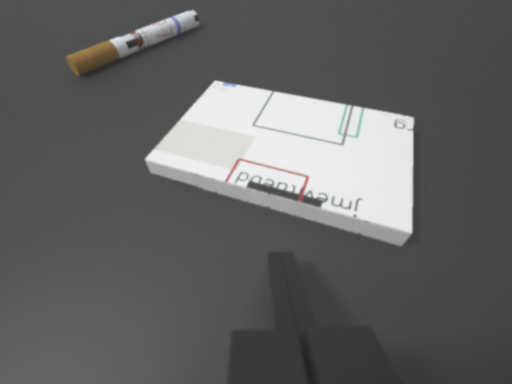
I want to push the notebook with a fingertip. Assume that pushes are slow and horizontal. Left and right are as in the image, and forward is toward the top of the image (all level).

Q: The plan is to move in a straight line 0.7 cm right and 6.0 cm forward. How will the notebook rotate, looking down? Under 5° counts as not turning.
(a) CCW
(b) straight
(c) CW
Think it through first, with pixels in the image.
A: The push goes from (279, 264) to (286, 164).
In the image, it goes mostly up.
The center of mass is at (286, 144).
The push's line passes through the center of mass.
Pushing up, through the center of mass, slides it with almost no turn.
Answer: b

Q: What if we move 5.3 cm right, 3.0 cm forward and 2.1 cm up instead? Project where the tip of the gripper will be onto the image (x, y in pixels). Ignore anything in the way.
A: (400, 177)

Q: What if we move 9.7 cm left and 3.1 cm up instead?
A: (6, 229)
